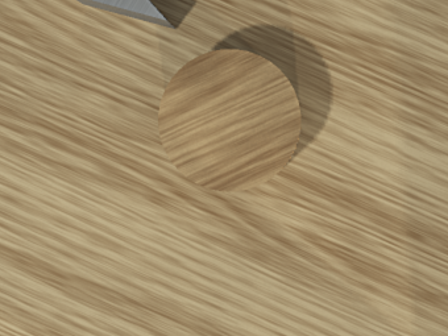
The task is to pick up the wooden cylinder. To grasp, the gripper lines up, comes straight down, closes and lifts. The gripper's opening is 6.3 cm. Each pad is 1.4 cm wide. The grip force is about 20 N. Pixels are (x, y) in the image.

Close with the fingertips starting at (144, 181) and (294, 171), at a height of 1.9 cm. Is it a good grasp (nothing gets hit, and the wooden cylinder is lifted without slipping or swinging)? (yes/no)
no
